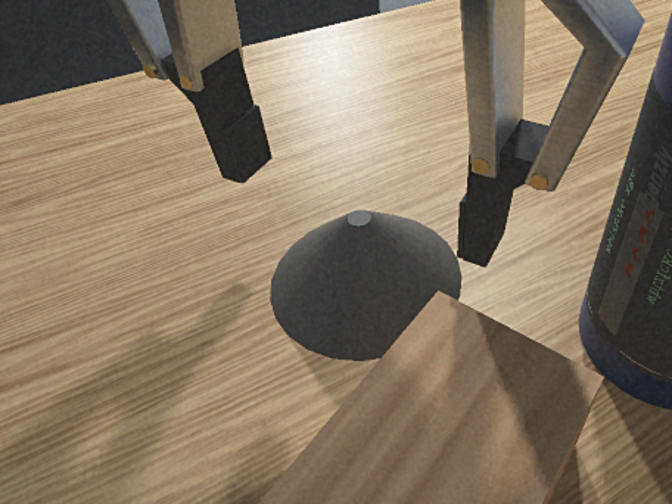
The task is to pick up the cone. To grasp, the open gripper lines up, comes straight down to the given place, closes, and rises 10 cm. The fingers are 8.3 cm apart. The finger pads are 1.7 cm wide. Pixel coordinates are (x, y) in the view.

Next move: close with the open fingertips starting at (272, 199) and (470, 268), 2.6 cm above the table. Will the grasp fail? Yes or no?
Yes
